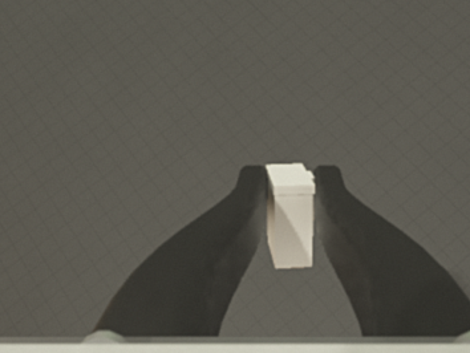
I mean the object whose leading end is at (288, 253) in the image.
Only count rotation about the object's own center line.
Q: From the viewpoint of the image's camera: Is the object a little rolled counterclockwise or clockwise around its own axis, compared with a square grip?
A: counterclockwise
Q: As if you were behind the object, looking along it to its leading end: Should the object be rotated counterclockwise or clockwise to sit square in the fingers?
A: clockwise
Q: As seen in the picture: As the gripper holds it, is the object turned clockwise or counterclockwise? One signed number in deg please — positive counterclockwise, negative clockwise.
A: +7
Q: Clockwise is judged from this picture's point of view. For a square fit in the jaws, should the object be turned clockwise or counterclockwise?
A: clockwise
